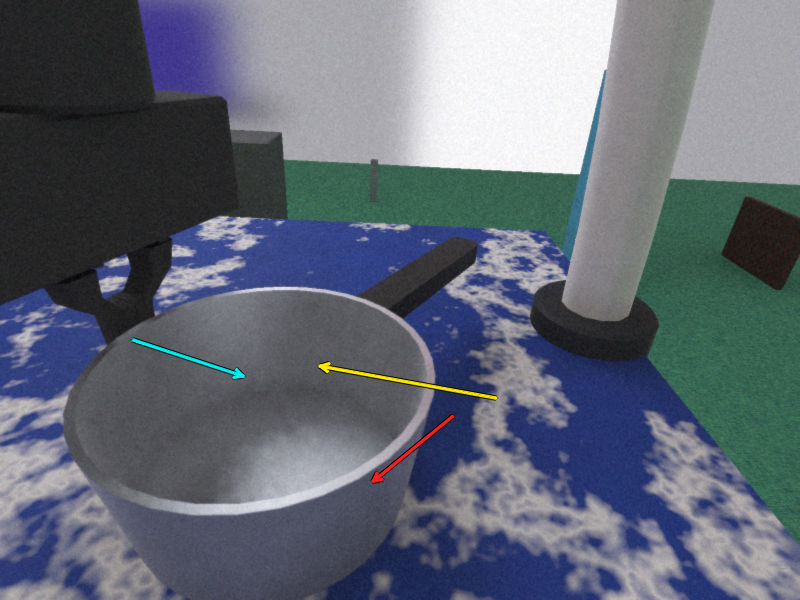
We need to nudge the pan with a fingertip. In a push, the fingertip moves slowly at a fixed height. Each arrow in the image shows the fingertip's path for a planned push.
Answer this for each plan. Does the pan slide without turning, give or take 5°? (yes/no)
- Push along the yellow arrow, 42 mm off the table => no
